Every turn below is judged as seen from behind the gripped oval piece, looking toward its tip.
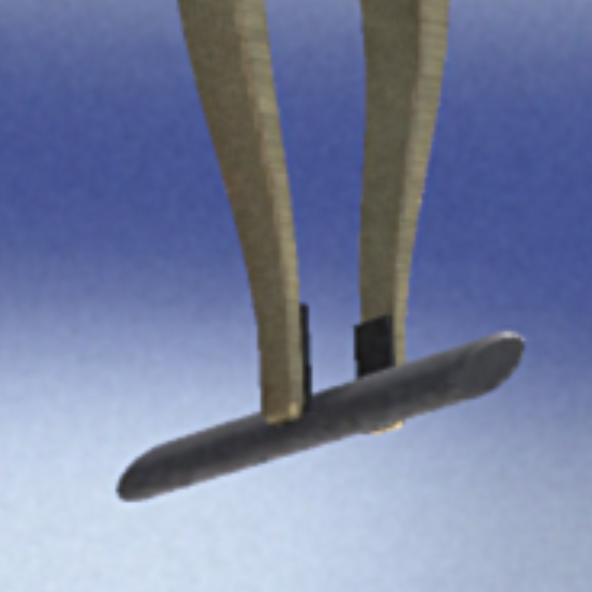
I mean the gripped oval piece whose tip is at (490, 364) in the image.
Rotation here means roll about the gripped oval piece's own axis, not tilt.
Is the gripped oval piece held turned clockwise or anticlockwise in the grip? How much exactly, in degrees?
31 deg clockwise
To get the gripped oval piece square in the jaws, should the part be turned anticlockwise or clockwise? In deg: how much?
31 deg anticlockwise
